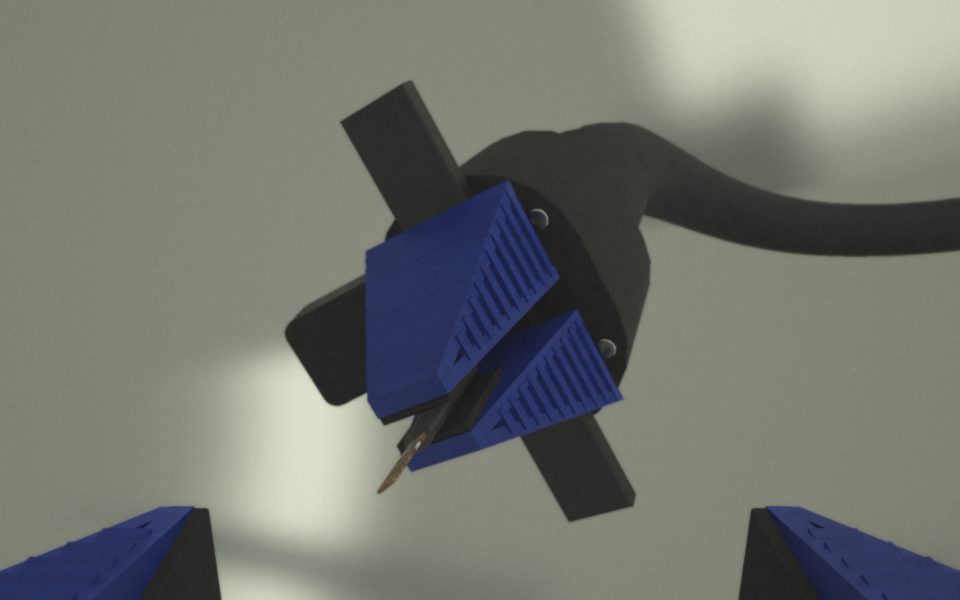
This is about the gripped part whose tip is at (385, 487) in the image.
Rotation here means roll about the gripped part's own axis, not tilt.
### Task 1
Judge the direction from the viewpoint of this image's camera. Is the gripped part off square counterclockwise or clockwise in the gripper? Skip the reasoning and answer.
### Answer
counterclockwise
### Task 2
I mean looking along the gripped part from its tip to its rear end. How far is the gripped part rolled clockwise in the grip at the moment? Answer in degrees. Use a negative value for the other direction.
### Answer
-17
